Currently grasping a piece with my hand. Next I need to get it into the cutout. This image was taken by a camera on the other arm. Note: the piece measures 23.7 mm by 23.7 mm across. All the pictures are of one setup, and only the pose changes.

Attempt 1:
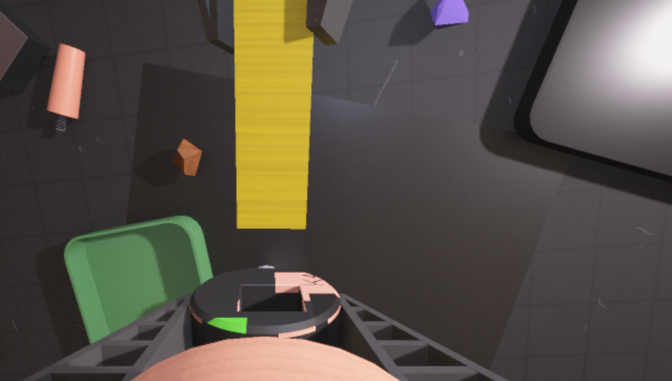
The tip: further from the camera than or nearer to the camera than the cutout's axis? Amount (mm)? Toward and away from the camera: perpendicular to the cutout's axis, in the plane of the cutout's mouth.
6.3 mm further

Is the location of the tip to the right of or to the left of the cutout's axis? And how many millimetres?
0.0 mm

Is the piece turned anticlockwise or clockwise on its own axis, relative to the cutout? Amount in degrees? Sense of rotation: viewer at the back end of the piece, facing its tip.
0°

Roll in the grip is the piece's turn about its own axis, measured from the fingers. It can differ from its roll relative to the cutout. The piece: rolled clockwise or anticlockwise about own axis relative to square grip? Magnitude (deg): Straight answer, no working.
27° anticlockwise
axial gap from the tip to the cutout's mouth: 28.1 mm

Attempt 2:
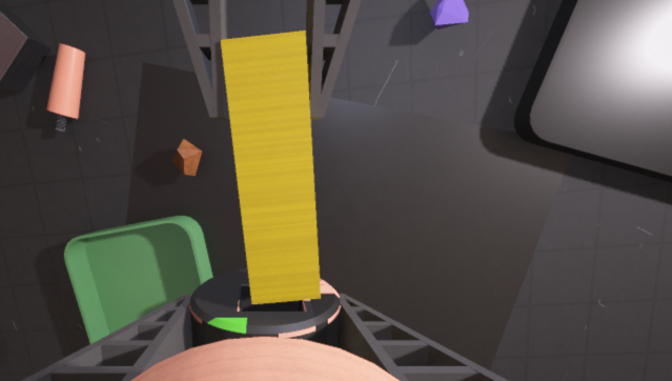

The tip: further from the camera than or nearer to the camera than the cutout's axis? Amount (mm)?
2.1 mm nearer

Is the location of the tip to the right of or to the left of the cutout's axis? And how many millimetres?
5.2 mm right

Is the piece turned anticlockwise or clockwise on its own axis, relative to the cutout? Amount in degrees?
0°

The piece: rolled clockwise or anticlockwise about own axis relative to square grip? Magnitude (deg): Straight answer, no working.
0°
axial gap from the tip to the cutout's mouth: 4.6 mm

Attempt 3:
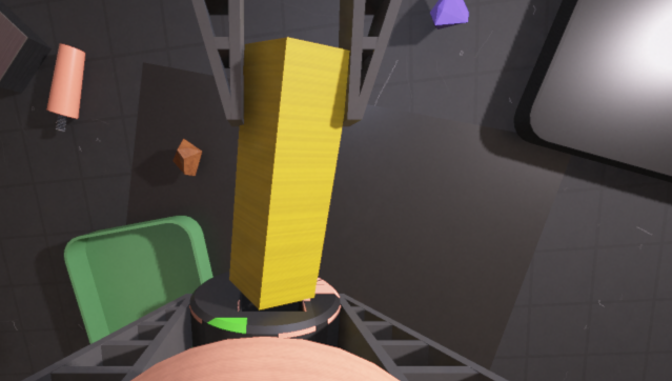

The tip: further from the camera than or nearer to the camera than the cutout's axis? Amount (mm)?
0.0 mm

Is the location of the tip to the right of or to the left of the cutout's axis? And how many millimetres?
0.0 mm

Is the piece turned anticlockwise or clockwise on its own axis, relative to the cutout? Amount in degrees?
31° anticlockwise

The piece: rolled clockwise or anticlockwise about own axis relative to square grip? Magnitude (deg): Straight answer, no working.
31° anticlockwise
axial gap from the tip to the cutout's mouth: 3.4 mm

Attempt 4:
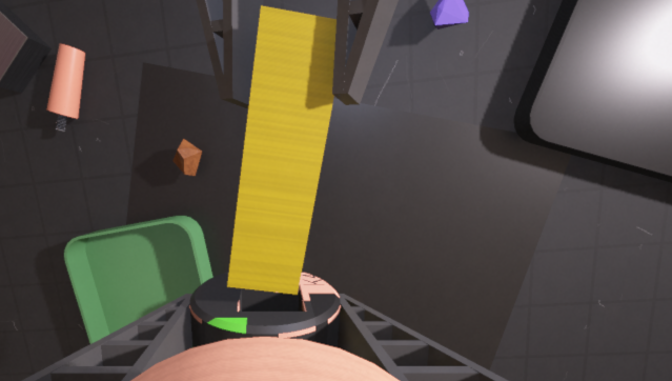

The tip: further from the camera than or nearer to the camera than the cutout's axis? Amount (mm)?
4.1 mm nearer

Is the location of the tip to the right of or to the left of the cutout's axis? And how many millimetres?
3.5 mm left

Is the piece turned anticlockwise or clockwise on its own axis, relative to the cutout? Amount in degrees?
3° anticlockwise

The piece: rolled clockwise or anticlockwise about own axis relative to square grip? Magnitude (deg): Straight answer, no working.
27° anticlockwise
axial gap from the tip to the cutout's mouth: 9.7 mm

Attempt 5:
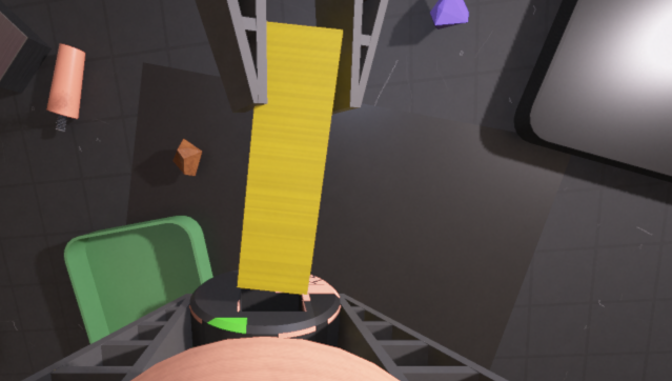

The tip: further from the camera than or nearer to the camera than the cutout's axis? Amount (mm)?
3.8 mm nearer

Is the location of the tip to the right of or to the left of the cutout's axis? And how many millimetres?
0.6 mm right

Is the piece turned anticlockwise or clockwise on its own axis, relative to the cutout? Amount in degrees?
2° clockwise

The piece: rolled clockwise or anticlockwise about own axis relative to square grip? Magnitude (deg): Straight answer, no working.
28° clockwise
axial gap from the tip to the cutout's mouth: 7.9 mm

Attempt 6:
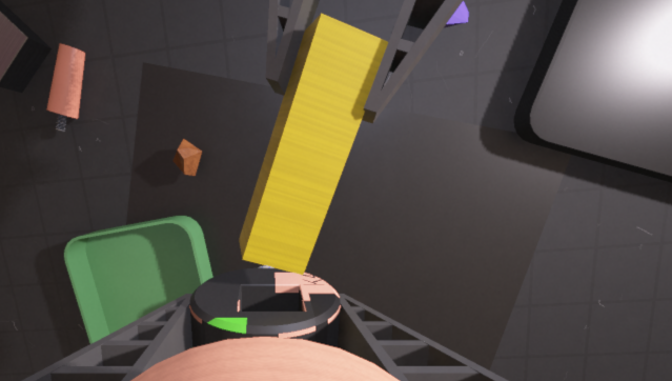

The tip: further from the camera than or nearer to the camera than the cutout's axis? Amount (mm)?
9.4 mm further

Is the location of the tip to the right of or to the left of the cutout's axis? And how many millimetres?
0.7 mm left

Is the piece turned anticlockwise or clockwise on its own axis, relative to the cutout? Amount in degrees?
7° anticlockwise

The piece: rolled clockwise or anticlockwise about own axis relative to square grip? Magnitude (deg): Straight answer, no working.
22° anticlockwise
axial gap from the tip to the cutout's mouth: 13.2 mm

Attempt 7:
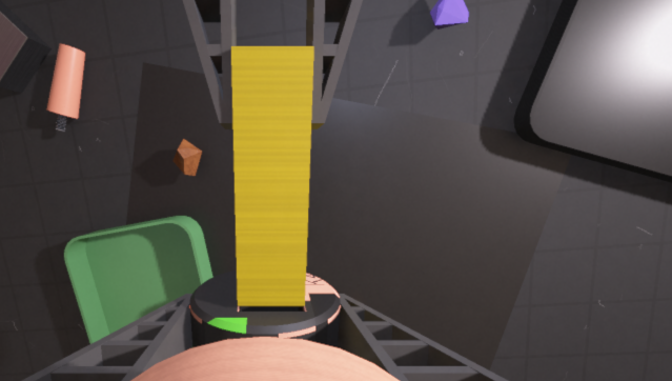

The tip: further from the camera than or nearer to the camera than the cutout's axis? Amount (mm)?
0.0 mm

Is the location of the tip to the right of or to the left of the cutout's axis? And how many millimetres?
0.0 mm

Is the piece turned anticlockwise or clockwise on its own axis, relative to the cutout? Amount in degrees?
0°

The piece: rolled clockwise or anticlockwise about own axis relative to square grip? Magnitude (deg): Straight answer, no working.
0°
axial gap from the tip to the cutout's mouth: 2.0 mm

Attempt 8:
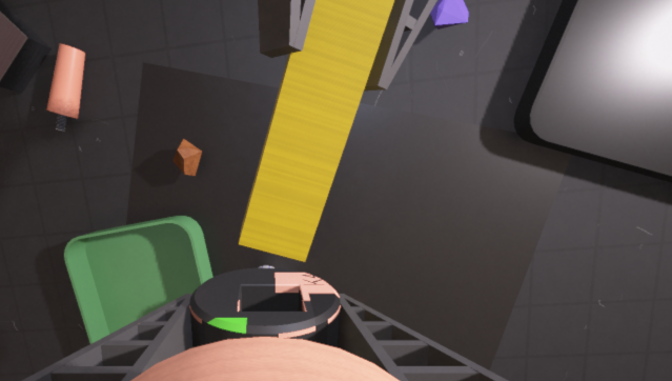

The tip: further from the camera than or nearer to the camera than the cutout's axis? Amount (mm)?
1.9 mm further

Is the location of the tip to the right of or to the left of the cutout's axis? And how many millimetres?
0.0 mm

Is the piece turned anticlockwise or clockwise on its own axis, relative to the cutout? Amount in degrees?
1° anticlockwise

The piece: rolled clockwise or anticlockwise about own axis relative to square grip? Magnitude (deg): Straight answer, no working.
27° clockwise
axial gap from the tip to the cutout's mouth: 21.0 mm
